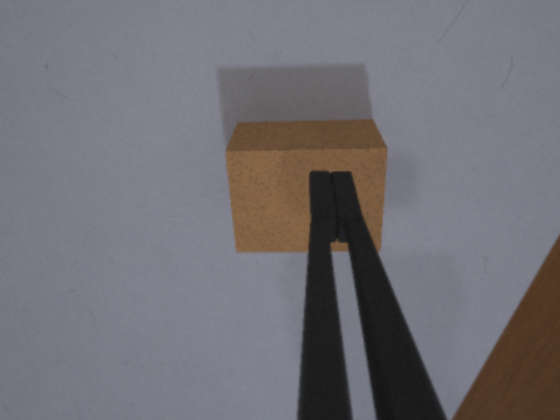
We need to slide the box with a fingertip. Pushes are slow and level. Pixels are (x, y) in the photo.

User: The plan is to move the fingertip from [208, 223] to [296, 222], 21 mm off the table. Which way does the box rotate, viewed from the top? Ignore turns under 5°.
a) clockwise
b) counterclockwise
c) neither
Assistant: b
